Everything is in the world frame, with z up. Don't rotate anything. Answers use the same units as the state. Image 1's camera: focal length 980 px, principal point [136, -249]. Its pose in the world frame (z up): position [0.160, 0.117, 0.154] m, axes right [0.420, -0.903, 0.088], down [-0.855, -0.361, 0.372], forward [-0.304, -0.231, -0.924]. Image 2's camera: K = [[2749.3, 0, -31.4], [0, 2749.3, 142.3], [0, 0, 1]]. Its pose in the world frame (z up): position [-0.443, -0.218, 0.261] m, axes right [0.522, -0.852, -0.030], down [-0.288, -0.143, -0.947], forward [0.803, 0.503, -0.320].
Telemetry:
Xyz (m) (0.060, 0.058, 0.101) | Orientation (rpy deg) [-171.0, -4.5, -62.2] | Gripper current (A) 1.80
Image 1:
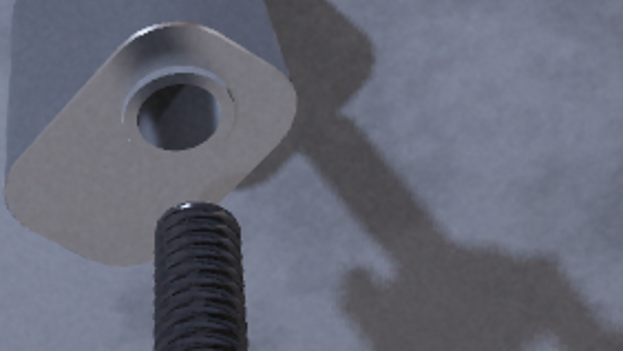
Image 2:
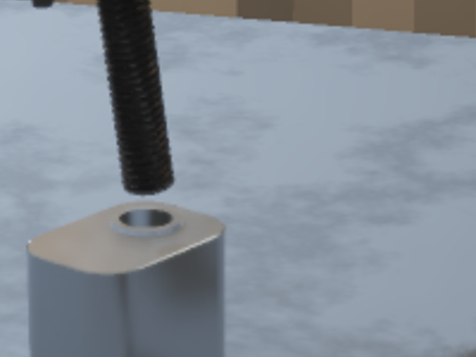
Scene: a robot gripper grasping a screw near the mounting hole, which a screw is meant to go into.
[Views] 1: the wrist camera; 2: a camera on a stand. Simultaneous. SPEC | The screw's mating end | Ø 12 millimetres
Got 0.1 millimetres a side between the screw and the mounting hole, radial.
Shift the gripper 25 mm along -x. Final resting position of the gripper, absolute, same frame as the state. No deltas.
(0.035, 0.058, 0.101)
